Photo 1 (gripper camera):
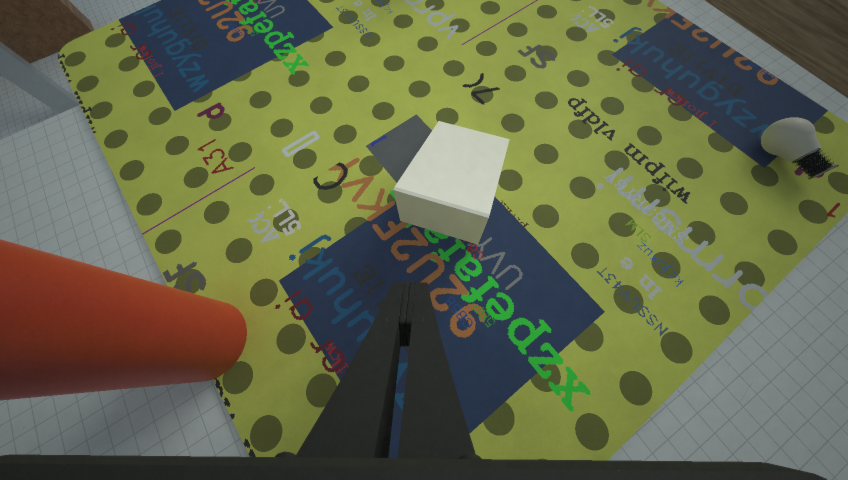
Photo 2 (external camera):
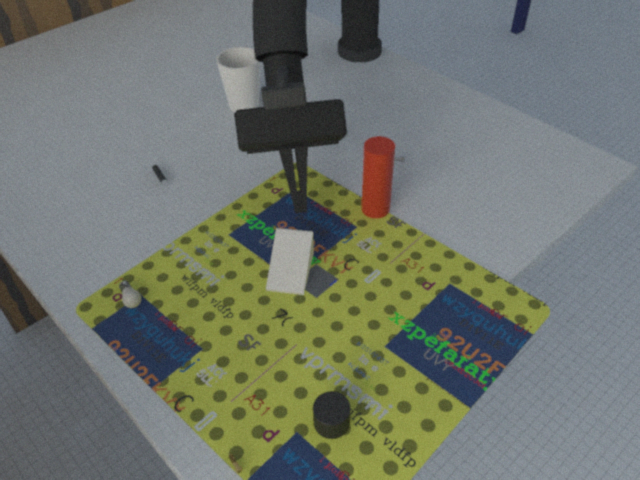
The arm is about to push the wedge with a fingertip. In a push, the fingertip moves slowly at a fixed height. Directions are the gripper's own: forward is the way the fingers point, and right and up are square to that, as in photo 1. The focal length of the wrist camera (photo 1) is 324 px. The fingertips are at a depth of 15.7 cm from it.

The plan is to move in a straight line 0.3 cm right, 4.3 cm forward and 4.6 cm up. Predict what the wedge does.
It slides, and turns clockwise by about 15° (seen from above).

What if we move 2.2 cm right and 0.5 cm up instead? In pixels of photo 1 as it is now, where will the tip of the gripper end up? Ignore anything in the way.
(457, 282)

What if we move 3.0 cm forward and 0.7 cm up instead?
(413, 252)
